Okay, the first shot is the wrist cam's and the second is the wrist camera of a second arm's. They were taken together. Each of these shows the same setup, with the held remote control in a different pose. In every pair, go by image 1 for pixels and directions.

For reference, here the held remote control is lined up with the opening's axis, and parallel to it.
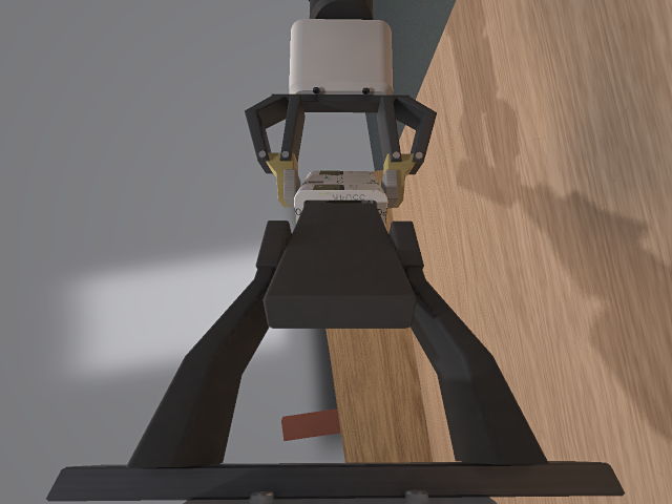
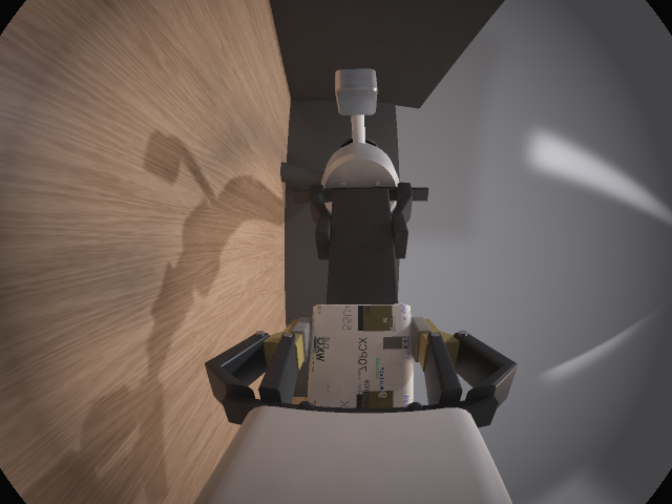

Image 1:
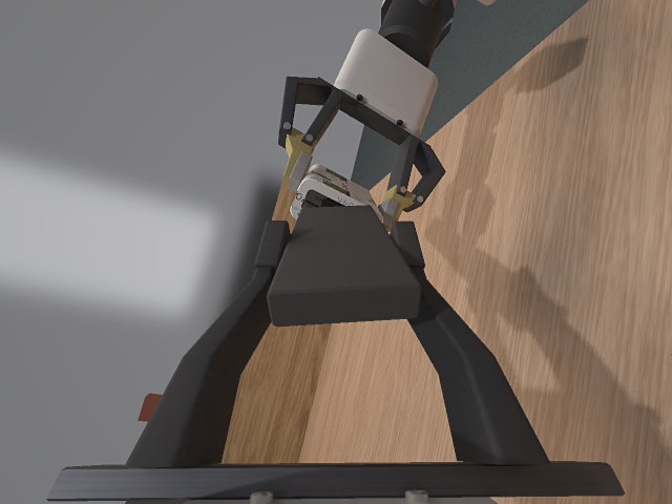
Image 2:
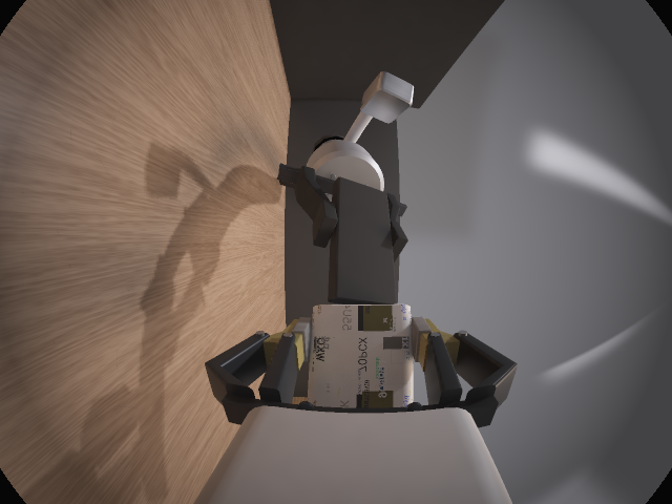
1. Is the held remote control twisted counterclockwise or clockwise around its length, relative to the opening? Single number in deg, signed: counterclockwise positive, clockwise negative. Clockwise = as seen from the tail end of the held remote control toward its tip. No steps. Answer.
+29

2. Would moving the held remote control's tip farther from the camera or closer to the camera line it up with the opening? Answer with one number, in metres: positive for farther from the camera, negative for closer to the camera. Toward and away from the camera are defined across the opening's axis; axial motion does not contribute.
+0.0003

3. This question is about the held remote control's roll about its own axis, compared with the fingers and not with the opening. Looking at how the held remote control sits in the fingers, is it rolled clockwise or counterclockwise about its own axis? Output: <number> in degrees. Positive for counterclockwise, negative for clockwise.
+2
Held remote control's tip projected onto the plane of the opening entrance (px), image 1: [336, 214]
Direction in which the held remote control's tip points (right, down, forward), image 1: [-0.05, -0.43, 0.90]
